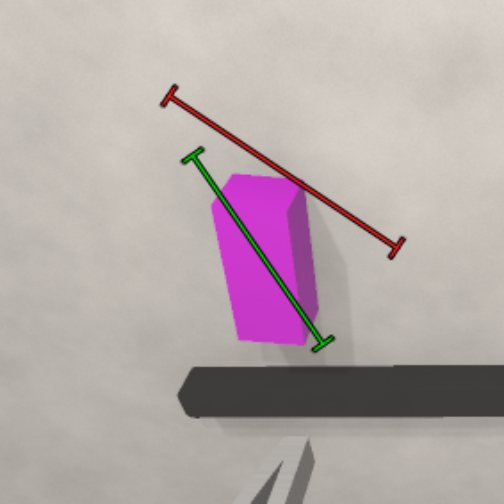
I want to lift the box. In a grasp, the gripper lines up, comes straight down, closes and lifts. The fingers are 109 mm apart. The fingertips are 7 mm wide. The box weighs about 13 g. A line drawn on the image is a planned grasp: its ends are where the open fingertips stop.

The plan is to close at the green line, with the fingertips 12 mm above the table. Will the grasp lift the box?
Yes.
